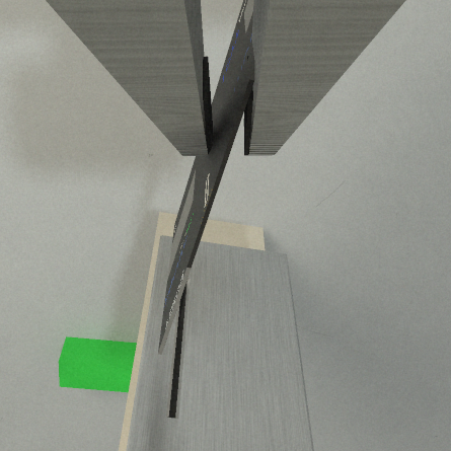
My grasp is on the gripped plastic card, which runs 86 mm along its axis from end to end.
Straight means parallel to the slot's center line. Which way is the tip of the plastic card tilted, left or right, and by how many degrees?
Left, 7 degrees

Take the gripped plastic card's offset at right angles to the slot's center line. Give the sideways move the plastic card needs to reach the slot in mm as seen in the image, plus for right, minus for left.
+5.6 mm

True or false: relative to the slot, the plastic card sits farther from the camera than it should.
False

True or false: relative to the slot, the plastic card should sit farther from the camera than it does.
True
